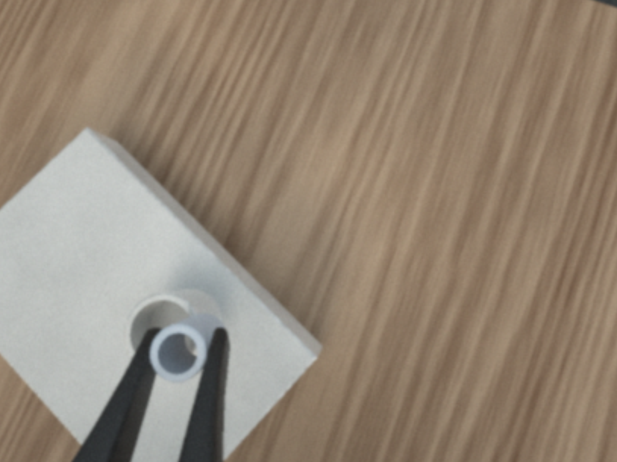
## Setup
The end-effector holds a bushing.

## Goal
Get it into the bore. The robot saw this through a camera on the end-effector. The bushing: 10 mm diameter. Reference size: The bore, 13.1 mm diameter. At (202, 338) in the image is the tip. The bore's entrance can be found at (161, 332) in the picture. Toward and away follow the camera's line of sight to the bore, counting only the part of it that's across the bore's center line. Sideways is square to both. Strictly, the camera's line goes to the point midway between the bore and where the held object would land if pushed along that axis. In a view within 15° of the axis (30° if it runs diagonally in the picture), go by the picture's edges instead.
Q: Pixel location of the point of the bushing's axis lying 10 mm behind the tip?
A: (188, 346)
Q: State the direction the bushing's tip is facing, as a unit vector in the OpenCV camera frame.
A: [0.00, 0.16, 0.99]
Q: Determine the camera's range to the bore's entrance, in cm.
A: 13.8 cm
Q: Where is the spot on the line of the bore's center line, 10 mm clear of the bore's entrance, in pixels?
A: (143, 338)
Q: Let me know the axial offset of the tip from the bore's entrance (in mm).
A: 1.6
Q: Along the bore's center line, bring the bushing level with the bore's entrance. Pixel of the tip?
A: (204, 337)
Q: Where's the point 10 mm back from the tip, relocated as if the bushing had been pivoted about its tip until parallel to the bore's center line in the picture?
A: (188, 344)
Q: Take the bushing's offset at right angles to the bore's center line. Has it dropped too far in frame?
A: Yes
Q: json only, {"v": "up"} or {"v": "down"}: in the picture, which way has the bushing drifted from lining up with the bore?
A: {"v": "down"}
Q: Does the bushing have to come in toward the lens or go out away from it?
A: out
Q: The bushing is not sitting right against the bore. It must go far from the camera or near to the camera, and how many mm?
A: Far from the camera, by 8.2 mm.
